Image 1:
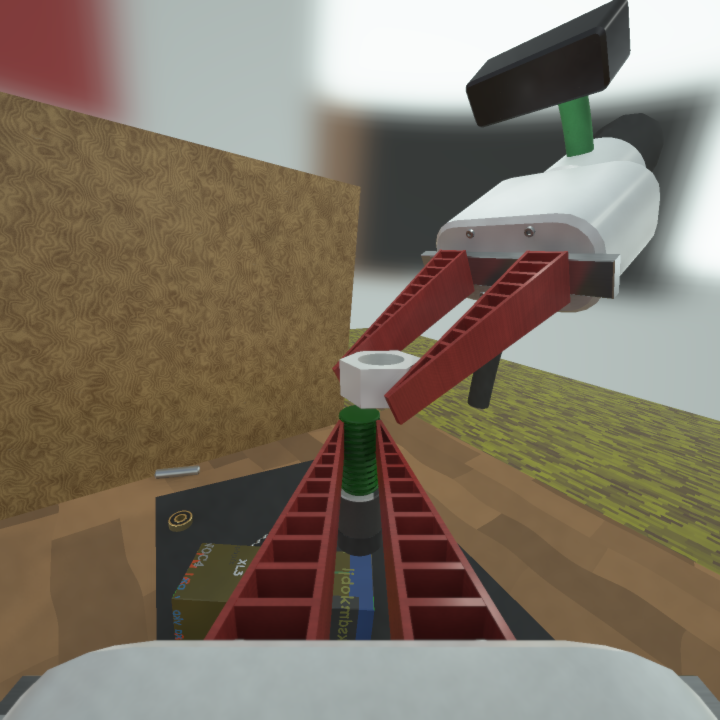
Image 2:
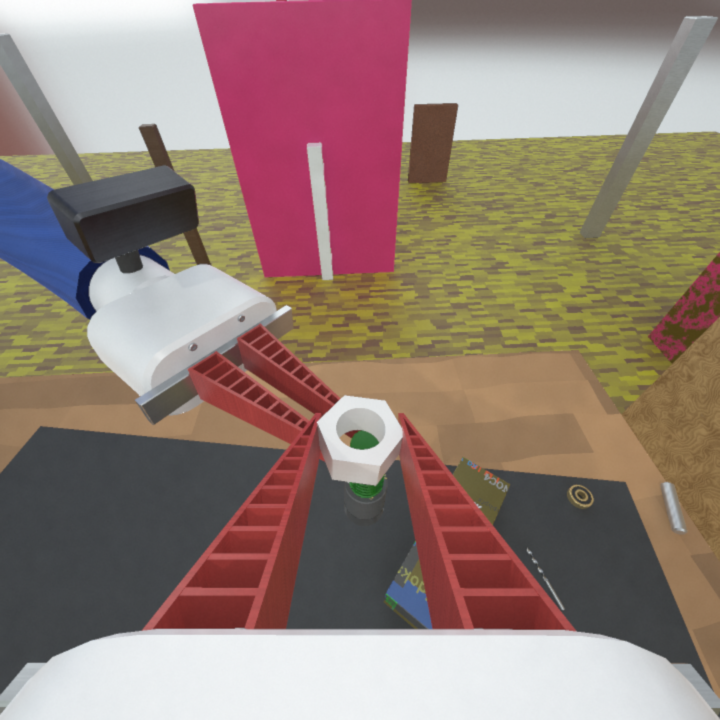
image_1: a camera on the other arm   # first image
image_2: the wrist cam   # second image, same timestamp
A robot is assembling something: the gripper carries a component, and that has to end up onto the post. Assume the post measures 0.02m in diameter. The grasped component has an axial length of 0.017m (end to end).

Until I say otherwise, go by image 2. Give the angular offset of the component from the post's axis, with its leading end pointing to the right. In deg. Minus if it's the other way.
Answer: -2

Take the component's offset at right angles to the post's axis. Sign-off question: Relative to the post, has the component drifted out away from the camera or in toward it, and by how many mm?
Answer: In toward the camera, 8 mm

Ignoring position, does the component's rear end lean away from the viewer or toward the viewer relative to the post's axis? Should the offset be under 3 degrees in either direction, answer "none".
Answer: none

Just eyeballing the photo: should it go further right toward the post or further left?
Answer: It should go further right.
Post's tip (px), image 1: (359, 412)
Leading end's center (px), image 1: (380, 394)
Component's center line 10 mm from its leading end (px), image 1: (380, 374)
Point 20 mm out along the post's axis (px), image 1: (359, 371)
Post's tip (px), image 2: (369, 444)
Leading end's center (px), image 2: (358, 449)
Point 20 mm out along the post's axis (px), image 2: (371, 420)
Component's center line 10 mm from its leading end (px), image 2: (359, 437)
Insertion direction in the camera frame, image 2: [-0.03, 0.72, 0.69]
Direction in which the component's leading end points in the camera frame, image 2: [-0.07, 0.71, 0.70]
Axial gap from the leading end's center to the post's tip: 0.9 cm
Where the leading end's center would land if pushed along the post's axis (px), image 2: (357, 459)
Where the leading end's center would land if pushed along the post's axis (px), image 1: (380, 412)
